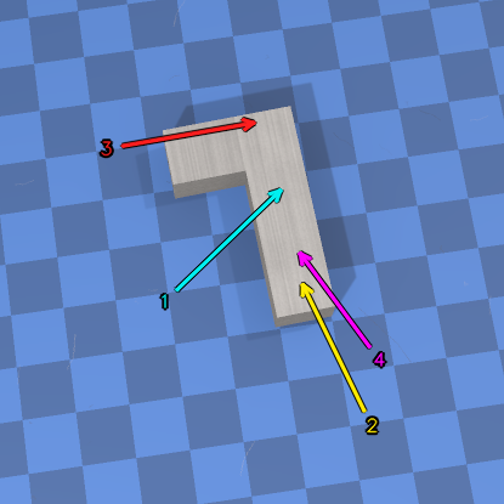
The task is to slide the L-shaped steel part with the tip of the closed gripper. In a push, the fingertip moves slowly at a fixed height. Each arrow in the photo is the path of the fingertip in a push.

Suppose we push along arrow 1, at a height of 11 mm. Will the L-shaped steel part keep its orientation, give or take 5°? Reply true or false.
false
